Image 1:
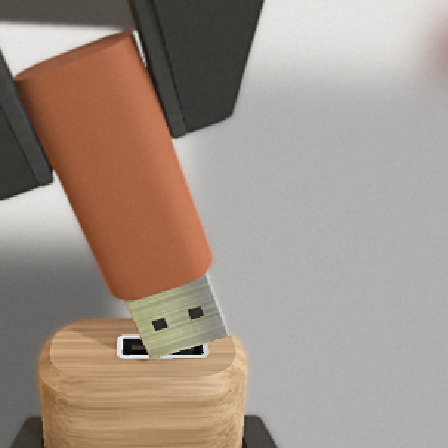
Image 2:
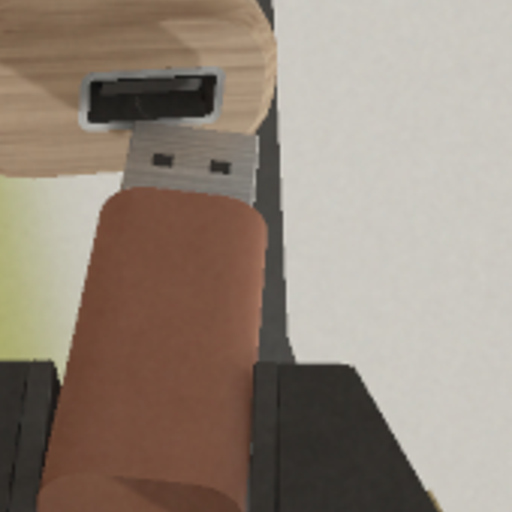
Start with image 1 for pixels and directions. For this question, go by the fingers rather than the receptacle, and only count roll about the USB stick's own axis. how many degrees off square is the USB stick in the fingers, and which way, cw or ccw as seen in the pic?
6° cw
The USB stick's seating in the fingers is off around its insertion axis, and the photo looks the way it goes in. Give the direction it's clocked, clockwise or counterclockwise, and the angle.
clockwise, 6°
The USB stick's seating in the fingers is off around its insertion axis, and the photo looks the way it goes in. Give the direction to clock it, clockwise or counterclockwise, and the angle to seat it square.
counterclockwise, 6°
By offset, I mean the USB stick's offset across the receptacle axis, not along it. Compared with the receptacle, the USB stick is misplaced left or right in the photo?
Right
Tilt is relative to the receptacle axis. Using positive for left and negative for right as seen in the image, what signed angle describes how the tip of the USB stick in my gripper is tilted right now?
-19°
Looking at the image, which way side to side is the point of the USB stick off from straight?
Right
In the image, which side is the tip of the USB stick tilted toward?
Right
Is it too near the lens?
Yes
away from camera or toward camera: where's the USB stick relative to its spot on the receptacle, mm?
toward camera, 3 mm
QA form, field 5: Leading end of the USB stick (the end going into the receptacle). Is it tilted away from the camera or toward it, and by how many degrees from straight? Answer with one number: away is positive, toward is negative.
7°
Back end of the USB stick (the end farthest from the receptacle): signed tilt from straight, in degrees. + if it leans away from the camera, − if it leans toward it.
-7°
